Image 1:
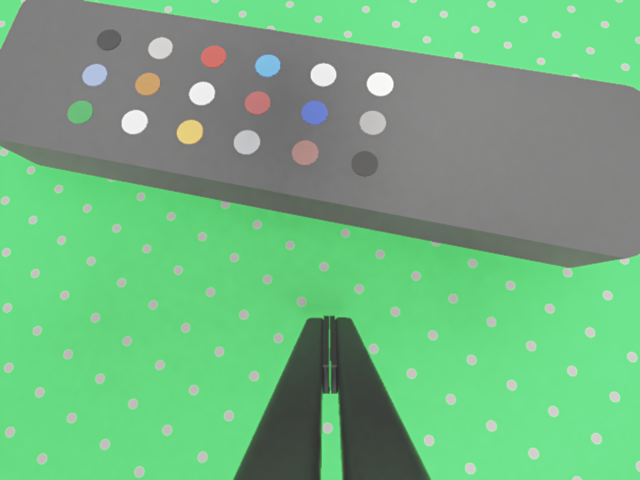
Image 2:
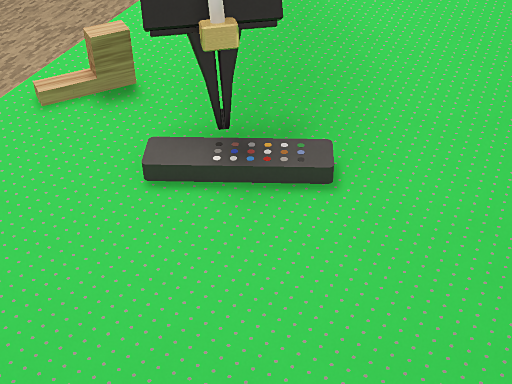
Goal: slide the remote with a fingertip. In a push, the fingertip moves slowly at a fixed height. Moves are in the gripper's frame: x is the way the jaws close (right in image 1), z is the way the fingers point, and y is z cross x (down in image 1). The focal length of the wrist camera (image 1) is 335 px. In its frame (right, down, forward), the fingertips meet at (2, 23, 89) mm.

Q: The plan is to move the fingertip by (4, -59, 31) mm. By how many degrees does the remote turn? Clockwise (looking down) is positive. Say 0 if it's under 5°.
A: -20
